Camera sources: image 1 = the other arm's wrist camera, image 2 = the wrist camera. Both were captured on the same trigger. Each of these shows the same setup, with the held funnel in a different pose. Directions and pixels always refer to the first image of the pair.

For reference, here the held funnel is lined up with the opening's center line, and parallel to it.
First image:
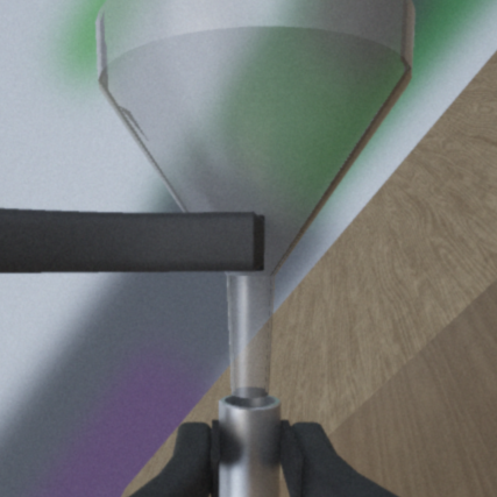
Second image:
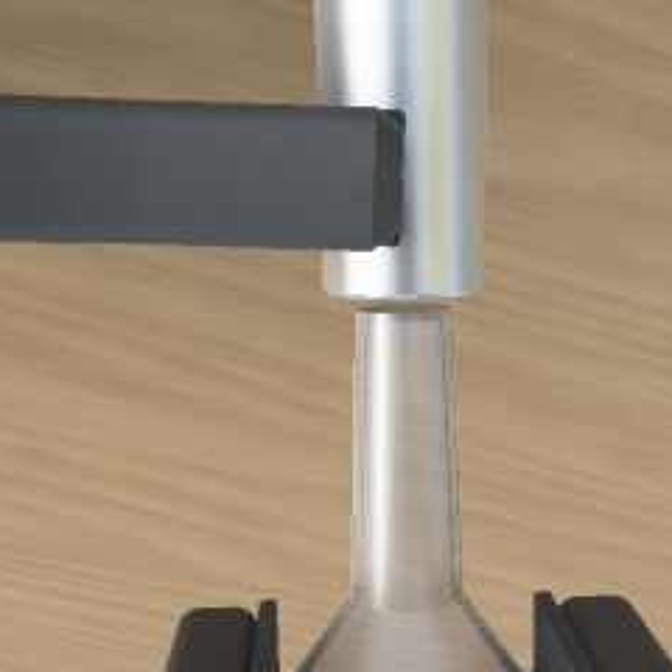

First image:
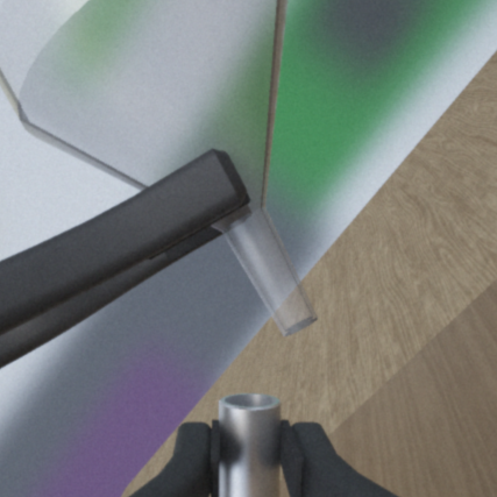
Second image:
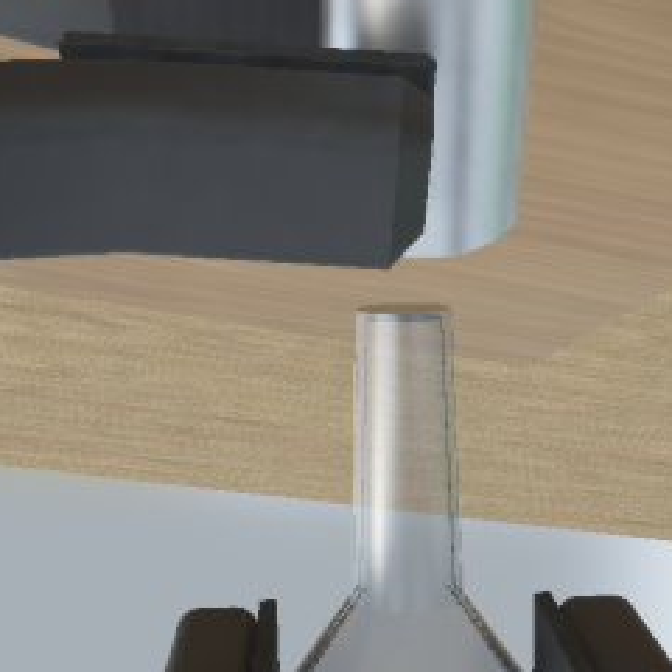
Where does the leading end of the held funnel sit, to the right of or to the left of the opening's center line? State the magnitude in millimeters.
10.8 mm right

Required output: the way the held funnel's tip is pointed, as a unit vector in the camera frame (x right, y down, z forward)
[0.48, 0.87, 0.11]

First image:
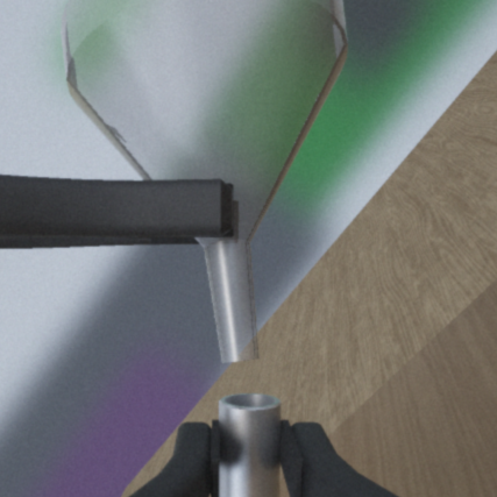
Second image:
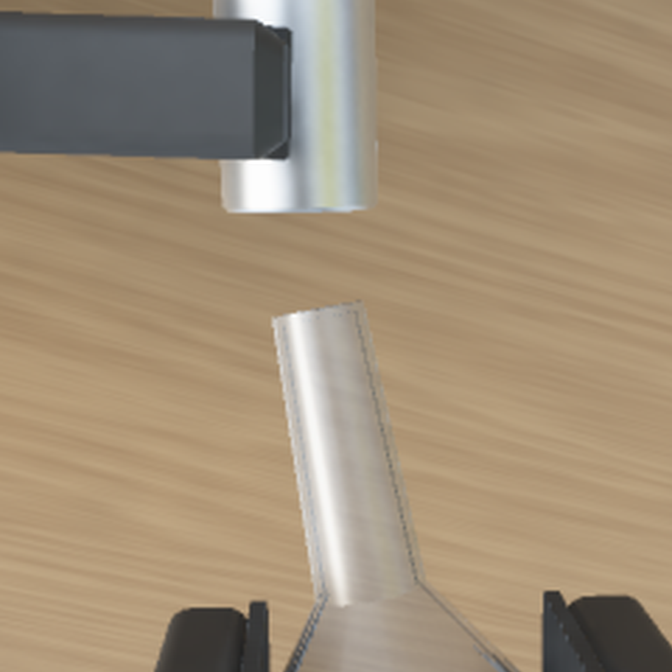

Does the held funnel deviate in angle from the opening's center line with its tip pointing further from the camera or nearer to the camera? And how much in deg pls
9° nearer

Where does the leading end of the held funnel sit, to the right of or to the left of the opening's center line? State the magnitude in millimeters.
2.1 mm left

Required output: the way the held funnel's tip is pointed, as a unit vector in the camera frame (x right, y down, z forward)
[0.12, 0.99, 0.00]

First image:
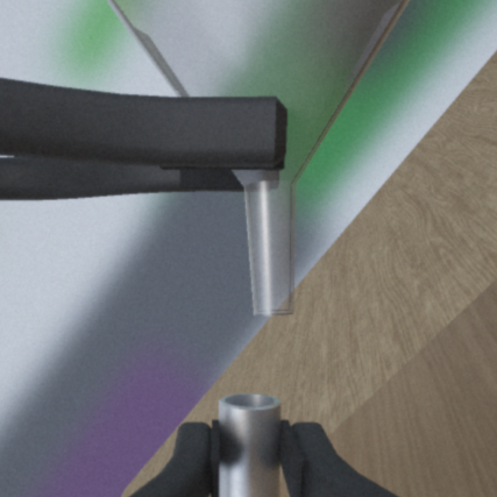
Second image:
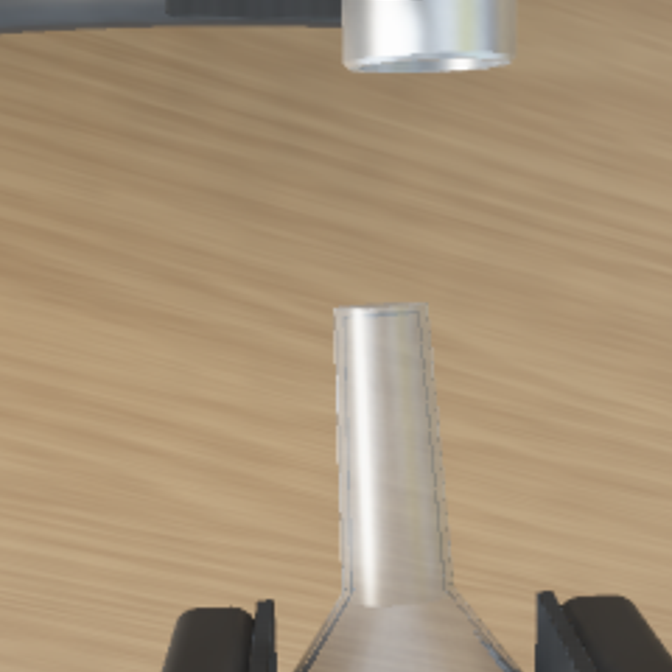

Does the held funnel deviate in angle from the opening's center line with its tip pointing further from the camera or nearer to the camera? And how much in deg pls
2° nearer

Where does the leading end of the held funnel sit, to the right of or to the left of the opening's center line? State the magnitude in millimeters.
4.9 mm right

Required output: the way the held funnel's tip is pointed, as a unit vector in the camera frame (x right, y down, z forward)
[0.05, 0.99, 0.14]

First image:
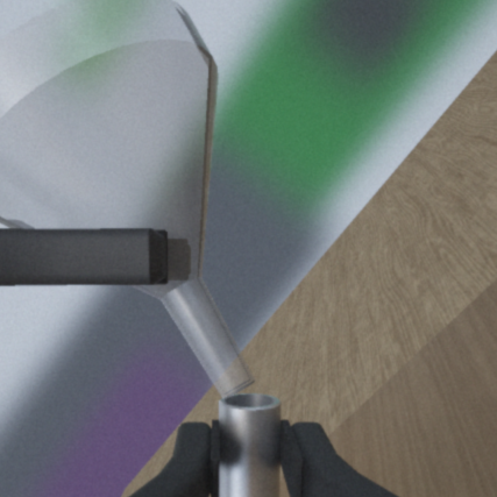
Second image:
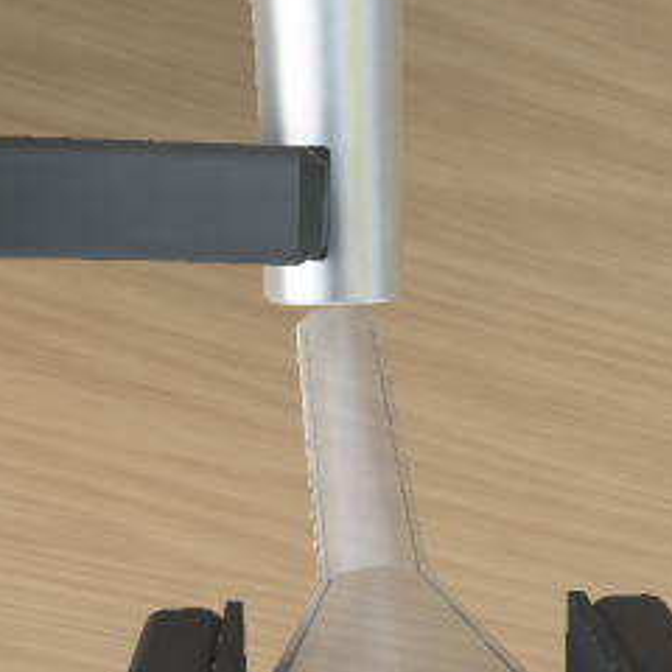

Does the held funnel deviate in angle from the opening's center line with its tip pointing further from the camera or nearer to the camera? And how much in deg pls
7° nearer

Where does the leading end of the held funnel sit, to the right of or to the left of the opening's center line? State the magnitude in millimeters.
2.4 mm left

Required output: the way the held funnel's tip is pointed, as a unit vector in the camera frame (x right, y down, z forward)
[0.50, 0.87, 0.01]

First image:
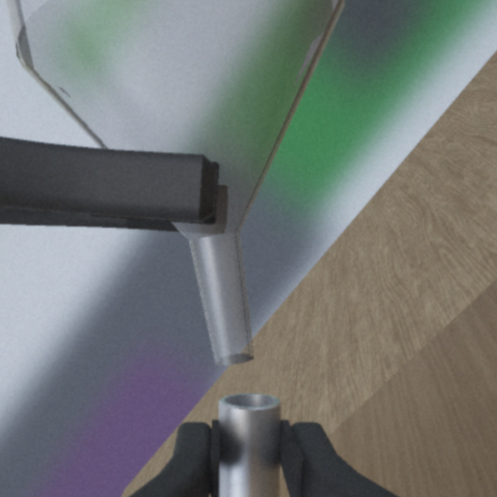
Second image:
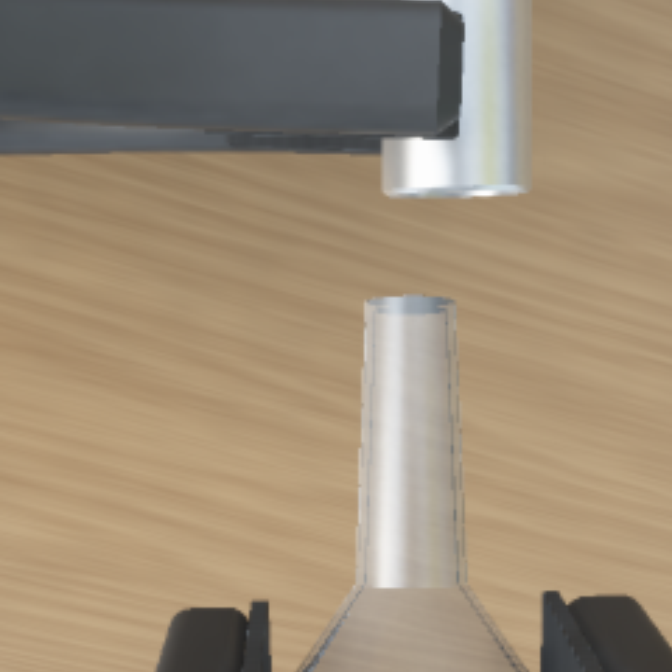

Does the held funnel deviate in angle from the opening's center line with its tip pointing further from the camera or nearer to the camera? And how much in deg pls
1° further

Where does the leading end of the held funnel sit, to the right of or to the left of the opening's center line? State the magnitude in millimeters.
3.3 mm left

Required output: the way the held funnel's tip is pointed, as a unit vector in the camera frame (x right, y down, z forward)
[0.17, 0.97, 0.18]
